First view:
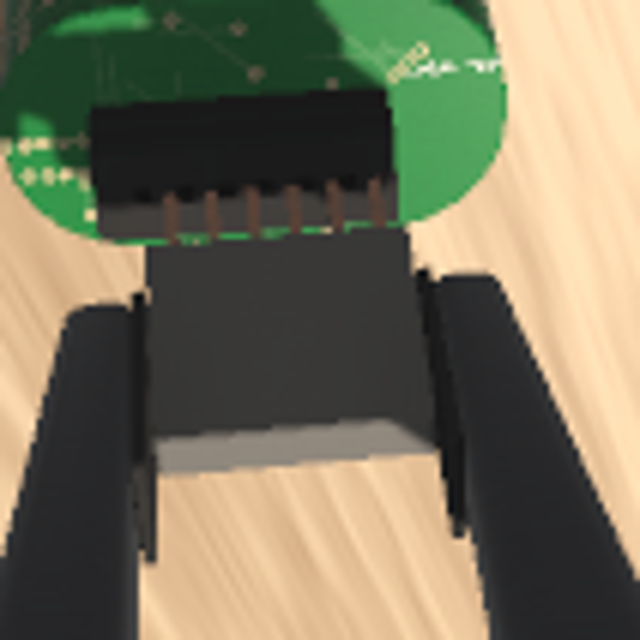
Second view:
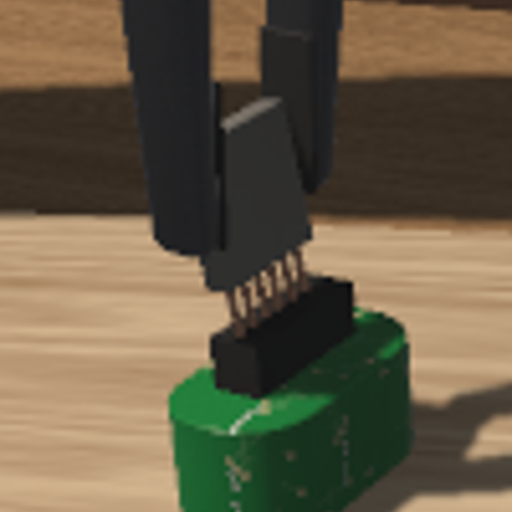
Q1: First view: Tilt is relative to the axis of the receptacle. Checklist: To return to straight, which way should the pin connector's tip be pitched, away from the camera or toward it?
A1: The tip should be pitched 10° away from the camera.

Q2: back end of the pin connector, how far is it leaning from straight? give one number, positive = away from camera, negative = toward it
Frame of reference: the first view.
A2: +10°

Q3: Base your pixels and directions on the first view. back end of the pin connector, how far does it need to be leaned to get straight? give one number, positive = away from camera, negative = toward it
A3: -10°

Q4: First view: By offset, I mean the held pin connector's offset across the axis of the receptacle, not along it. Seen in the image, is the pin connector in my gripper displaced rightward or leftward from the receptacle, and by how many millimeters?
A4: Rightward, 2.2 mm

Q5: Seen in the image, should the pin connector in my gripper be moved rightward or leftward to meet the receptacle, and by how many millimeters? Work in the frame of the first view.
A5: Leftward, 2.2 mm

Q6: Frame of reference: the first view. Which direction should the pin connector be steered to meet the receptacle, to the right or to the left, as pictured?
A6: It should be steered to the left.
